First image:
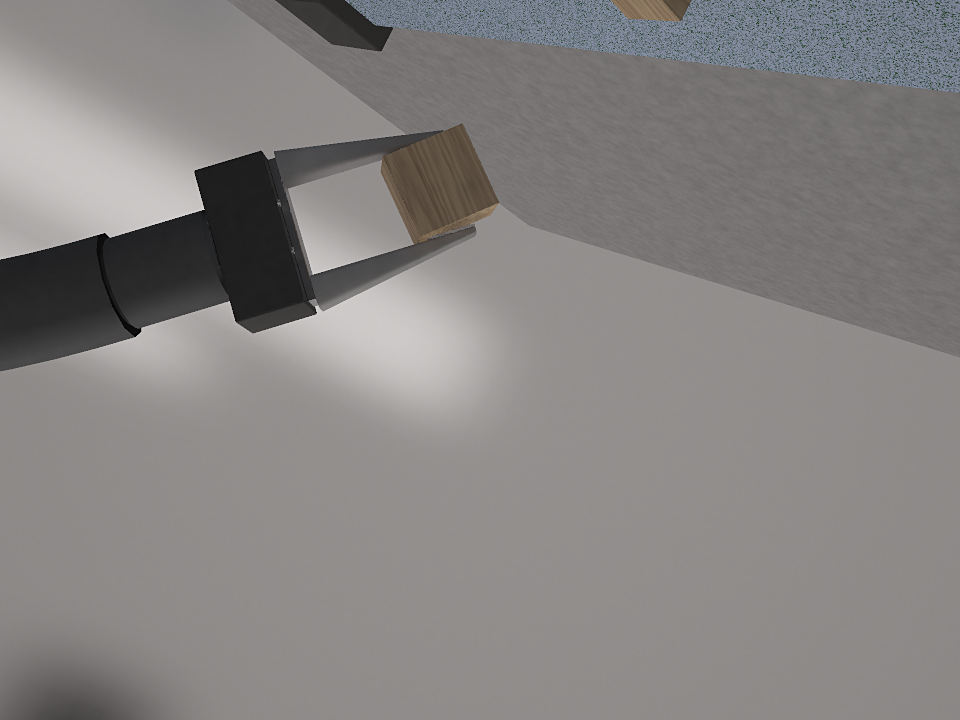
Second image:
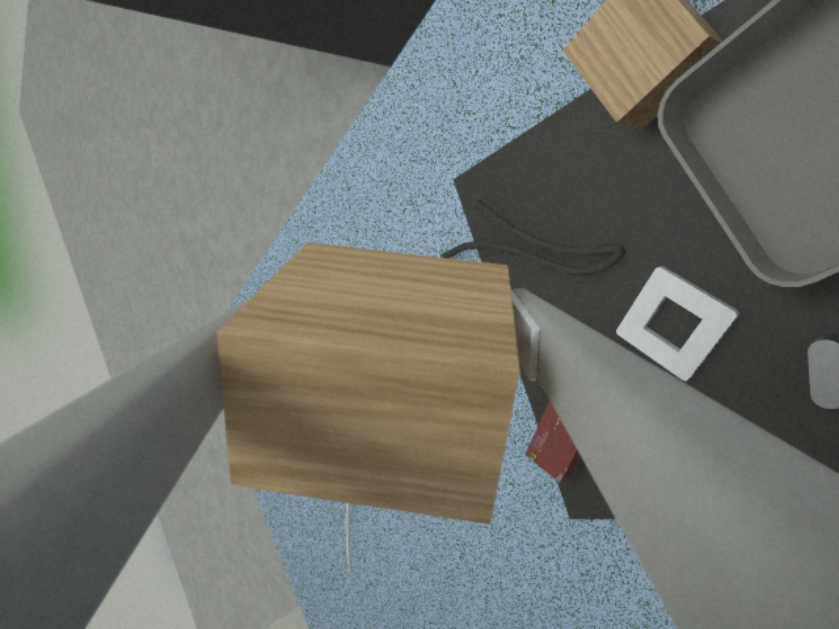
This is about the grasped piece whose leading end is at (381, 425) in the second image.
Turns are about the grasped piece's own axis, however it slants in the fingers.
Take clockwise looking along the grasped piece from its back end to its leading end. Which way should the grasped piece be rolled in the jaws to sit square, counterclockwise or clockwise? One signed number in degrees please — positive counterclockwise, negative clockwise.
+9

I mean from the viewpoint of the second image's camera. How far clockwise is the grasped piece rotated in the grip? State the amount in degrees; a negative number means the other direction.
+9

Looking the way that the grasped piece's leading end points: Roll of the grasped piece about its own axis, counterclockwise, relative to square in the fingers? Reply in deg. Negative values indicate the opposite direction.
-9

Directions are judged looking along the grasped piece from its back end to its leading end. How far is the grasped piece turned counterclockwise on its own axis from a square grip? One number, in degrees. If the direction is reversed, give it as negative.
-9
